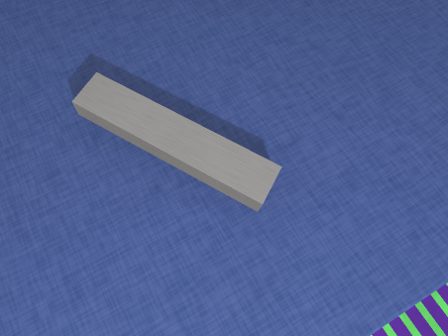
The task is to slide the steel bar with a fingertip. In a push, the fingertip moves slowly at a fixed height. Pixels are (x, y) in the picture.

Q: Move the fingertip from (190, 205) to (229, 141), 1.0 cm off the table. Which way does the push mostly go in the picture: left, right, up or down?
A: up

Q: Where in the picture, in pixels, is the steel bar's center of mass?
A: (173, 138)

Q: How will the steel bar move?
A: It slides, and turns counterclockwise by about 25° (seen from above).
